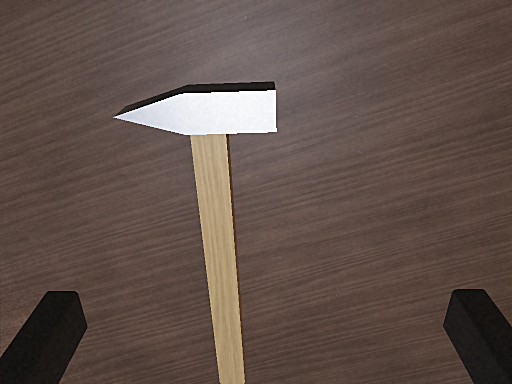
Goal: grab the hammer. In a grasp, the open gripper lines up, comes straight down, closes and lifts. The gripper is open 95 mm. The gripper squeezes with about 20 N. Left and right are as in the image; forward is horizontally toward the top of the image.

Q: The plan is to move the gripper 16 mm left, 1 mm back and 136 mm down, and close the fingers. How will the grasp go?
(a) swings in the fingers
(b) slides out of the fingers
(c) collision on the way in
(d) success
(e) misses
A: d

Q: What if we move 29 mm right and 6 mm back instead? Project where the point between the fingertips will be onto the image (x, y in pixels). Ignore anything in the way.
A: (372, 325)
